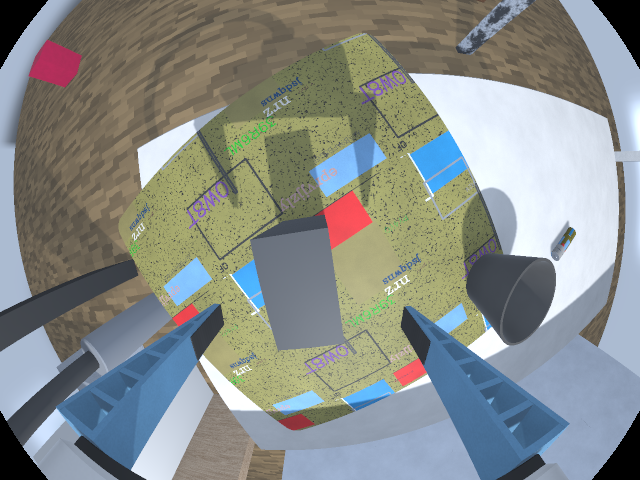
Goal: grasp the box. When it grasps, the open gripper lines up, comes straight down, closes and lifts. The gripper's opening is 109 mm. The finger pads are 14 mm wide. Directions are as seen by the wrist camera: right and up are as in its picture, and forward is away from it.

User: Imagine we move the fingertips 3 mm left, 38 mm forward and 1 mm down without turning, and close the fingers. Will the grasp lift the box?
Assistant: Yes

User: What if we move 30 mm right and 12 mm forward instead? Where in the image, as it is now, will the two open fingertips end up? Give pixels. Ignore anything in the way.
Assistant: (273, 311) and (436, 306)

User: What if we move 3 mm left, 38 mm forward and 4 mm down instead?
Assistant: (239, 304) and (381, 306)

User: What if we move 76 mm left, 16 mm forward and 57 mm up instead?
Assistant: (147, 225) and (278, 222)

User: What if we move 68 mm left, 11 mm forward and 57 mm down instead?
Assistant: (165, 364) and (293, 386)
